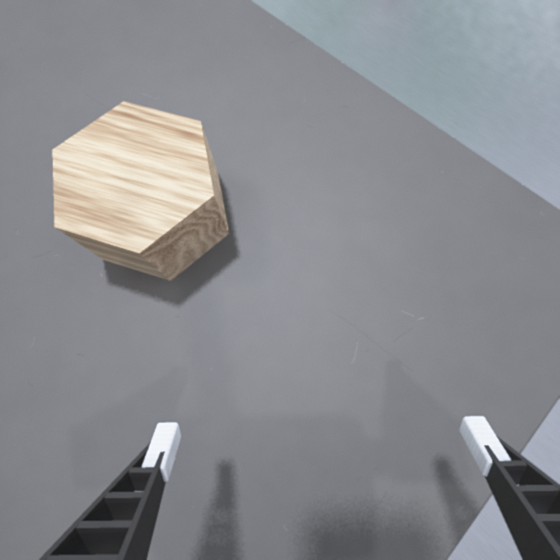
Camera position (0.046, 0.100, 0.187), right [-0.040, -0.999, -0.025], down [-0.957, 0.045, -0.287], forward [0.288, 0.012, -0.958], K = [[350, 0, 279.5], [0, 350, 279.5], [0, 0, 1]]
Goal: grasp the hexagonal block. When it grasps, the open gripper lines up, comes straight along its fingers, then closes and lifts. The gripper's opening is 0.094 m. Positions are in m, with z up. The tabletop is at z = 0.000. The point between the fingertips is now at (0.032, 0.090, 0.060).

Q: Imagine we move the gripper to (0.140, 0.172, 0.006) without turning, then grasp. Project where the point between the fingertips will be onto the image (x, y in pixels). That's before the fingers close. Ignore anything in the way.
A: (156, 220)

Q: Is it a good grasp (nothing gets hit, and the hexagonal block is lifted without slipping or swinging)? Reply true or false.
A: true

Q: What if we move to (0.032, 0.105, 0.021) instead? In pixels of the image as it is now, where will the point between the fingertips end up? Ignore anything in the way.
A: (277, 417)

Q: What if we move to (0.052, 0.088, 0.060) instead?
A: (322, 366)

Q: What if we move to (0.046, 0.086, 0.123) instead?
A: (367, 380)

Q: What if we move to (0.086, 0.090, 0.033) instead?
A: (305, 292)
